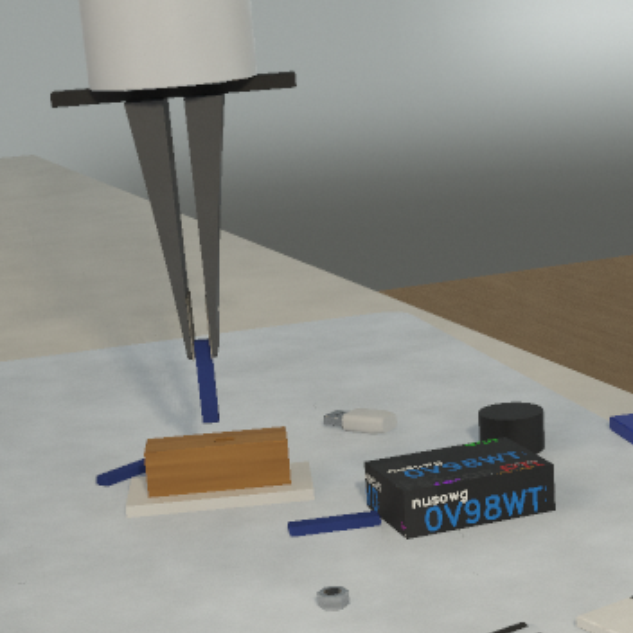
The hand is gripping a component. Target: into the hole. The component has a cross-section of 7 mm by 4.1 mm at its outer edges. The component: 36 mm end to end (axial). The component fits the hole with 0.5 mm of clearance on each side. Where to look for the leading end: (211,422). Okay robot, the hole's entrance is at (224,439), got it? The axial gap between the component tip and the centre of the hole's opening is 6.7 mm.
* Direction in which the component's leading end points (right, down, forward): [0.08, 0.97, 0.23]
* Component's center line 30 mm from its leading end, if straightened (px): (204,353)
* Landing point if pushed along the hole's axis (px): (212,437)
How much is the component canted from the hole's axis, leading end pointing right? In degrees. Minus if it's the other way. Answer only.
+0.9
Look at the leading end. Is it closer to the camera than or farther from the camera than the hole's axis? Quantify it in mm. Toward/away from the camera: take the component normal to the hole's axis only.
Unclear from this view: somewhere between 0.0 mm and 12.0 mm farther. A closer look or another angle would help.
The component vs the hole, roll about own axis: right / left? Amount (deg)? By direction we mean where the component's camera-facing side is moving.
Can't tell exactly from this view: probably between 37.0° left and 14.0° right. A closer look or another angle would help.
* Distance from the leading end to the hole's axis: 7.2 mm
